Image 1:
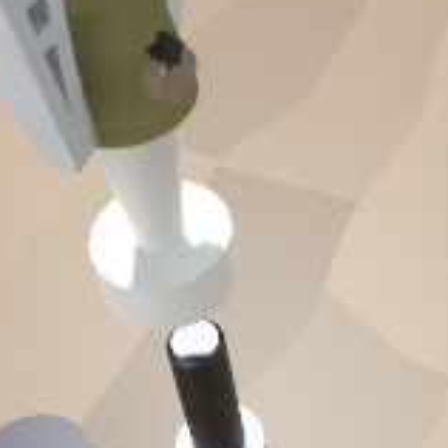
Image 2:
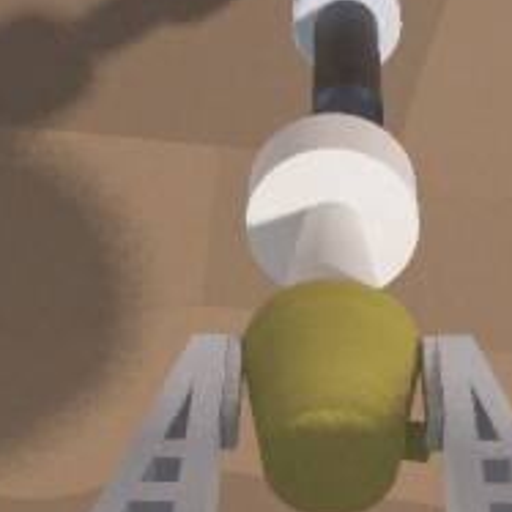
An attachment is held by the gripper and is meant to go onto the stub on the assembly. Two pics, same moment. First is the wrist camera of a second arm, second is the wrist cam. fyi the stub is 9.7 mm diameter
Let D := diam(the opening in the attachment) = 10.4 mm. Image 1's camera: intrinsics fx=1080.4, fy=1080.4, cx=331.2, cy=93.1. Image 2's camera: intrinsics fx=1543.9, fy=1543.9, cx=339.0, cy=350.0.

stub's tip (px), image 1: (194, 340)
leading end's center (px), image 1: (171, 275)
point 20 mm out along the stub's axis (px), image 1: (176, 264)
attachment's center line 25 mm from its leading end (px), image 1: (142, 160)
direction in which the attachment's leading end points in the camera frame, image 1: [0.05, 0.73, 0.69]
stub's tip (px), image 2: (347, 119)
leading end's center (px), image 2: (332, 188)
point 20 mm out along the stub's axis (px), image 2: (348, 189)
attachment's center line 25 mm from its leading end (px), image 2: (331, 294)
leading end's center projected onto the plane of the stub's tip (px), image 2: (332, 119)
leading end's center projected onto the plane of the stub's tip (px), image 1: (189, 349)
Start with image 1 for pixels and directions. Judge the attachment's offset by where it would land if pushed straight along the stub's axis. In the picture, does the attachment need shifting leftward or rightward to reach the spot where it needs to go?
It needs shifting rightward.
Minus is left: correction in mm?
1.2 mm
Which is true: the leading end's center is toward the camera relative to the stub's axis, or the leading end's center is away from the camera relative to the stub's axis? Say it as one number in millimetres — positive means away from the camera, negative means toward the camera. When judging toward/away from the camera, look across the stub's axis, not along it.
-1.6
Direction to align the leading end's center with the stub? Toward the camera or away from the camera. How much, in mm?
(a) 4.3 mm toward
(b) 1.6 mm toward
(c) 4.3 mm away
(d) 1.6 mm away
d
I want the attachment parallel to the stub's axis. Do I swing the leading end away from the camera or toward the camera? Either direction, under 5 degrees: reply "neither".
neither
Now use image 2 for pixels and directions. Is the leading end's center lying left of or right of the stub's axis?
left
